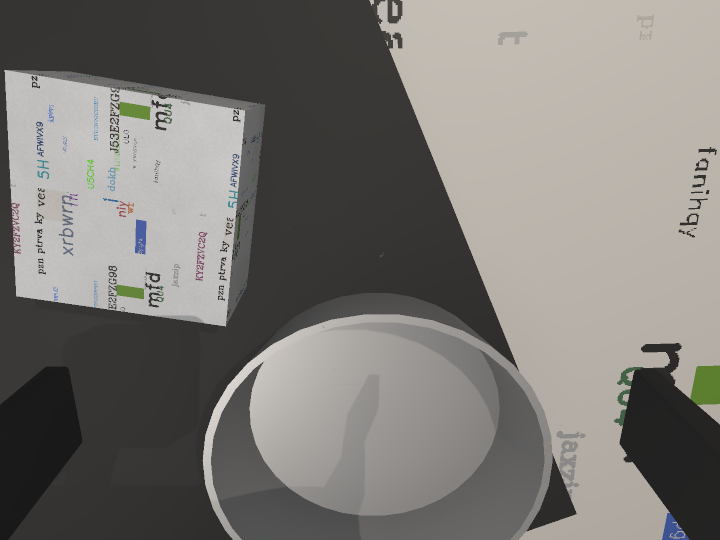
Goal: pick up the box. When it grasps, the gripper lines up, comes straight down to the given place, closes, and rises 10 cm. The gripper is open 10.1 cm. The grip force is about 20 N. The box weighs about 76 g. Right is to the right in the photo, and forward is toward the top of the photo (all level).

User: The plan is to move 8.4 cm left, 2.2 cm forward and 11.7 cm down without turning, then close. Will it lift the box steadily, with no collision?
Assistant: Yes.
